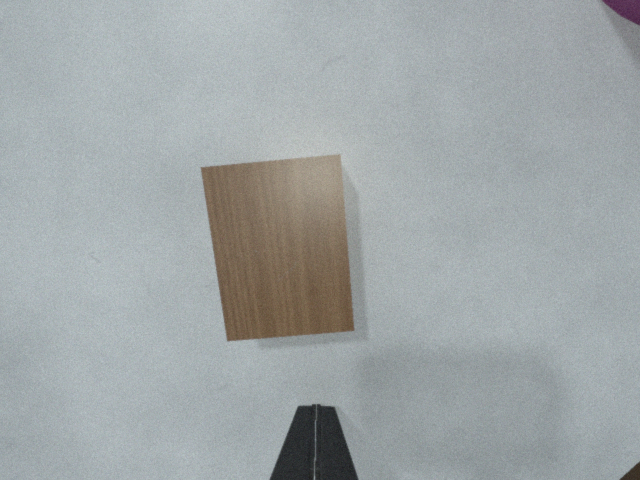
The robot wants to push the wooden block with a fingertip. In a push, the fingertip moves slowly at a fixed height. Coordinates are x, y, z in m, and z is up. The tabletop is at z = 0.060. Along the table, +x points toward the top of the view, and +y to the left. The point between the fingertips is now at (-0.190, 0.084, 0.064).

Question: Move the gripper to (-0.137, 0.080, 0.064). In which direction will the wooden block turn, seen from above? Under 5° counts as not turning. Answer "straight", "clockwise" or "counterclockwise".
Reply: counterclockwise
